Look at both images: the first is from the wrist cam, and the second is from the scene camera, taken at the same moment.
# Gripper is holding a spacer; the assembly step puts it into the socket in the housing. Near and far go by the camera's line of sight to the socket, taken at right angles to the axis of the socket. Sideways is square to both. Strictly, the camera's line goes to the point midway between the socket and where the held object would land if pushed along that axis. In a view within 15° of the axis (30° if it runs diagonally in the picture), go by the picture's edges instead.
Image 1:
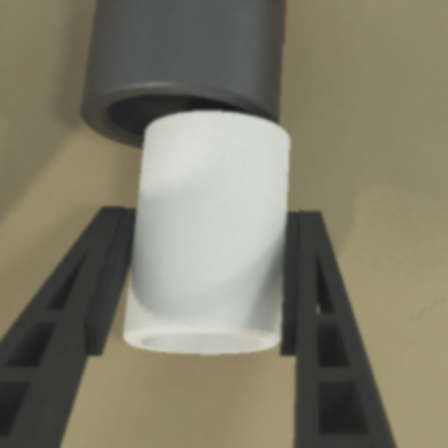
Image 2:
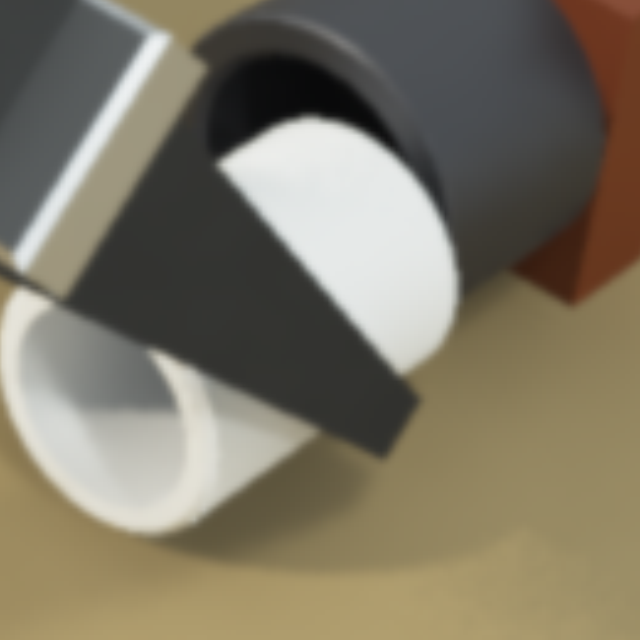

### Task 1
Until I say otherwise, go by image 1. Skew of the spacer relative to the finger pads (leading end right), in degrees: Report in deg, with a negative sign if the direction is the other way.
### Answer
0

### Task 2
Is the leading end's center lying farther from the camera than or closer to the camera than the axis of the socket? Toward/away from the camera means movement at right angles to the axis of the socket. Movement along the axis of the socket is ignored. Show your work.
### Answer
Image 1: leading end at (218, 137), socket at (181, 123)
Image 2: leading end at (345, 245), socket at (304, 183)
Let g be the gap along the axis, d the offset away from image 1's camera, and s the offset to the right in image 1
s ≈ 5.7 mm
In image 1 it looks 1.8 mm out along the axis: 0.94 g + 0.35 d - 0.01 s = 1.8
In image 2 it looks 5.9 mm across the axis (down is positive): 0.52 d + 0.85 s = 5.9
Solving: g = 1.2 mm, d = 2.0 mm
Final answer: Farther
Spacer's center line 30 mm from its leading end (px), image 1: (203, 338)
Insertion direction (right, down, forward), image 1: [-0.01, -0.90, 0.43]
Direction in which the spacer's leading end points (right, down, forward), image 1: [-0.01, -0.90, 0.43]
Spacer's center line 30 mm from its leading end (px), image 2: (106, 402)
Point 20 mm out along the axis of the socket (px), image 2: (148, 282)
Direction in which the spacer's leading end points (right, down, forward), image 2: [0.69, -0.30, 0.65]
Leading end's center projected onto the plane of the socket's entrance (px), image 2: (354, 239)
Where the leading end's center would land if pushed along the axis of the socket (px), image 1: (219, 130)
